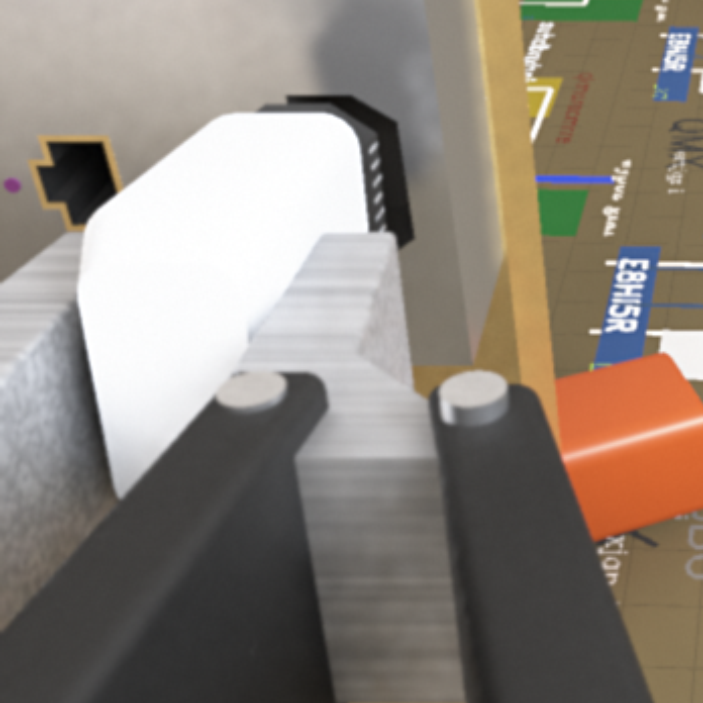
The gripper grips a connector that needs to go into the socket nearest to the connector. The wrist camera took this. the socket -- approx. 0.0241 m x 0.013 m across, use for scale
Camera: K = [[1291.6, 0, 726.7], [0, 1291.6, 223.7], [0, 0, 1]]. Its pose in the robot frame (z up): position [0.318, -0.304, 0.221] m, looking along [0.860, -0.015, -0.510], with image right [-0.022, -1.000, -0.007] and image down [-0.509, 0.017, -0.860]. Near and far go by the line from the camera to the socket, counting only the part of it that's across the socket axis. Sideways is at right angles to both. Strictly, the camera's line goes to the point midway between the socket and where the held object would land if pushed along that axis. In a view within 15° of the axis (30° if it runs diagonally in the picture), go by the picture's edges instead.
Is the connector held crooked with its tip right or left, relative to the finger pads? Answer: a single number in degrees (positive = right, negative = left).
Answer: -1.8
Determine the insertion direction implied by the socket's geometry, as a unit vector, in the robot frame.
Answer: [1.00, -0.02, 0.00]
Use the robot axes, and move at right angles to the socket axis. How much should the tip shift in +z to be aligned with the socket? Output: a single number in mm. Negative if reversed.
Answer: -3
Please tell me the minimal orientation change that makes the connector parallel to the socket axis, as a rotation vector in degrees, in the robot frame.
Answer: [0, -11, -2]
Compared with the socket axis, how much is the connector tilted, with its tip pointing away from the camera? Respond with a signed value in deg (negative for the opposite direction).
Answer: 10.0
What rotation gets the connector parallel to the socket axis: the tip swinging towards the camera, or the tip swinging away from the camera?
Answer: Towards
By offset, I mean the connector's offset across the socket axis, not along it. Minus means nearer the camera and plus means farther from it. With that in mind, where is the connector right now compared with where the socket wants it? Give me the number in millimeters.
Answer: -3 mm
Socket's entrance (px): (354, 182)
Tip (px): (330, 200)
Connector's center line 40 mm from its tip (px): (213, 347)
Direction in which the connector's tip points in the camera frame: [-0.03, -0.34, 0.94]
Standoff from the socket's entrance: 10 mm
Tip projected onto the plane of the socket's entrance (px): (351, 160)
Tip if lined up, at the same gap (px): (333, 222)
